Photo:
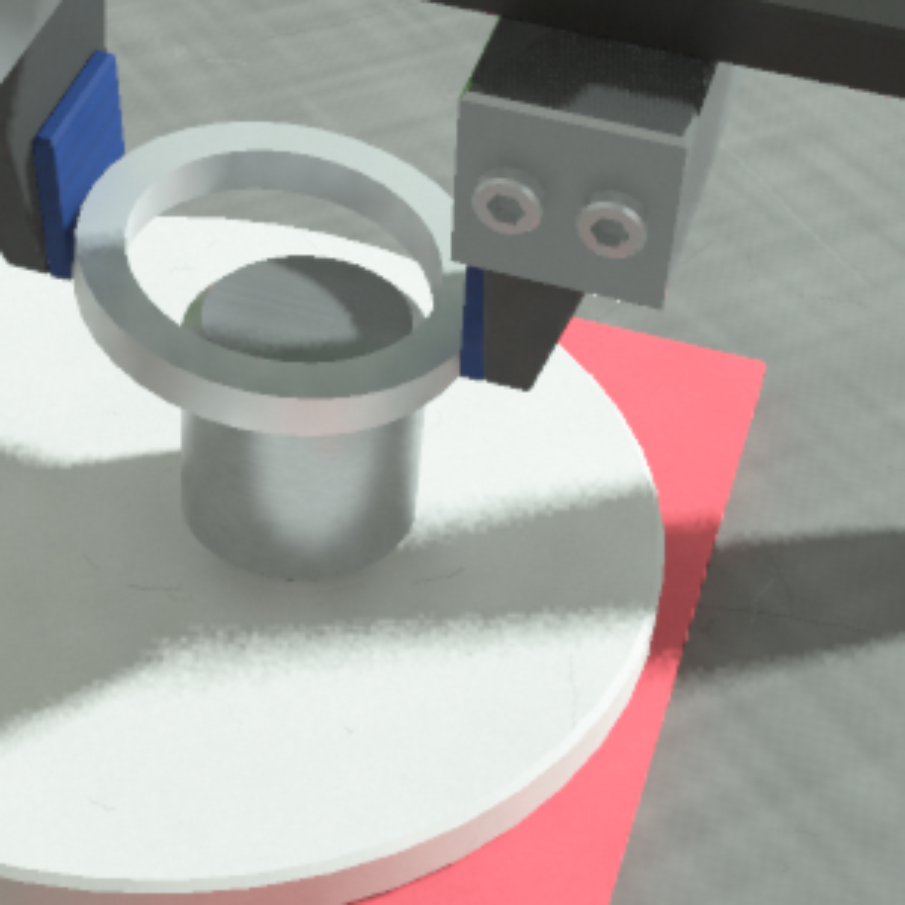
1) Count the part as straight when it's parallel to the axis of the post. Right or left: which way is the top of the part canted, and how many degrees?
Right, 6 degrees

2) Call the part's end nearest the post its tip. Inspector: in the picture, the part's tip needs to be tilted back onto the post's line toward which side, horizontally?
Right

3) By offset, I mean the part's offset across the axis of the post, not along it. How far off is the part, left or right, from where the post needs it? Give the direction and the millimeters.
2.8 mm left

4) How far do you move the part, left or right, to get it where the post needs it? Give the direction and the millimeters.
2.8 mm right

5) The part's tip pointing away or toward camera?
away

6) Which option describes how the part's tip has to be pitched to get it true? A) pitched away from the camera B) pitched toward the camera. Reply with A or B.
B
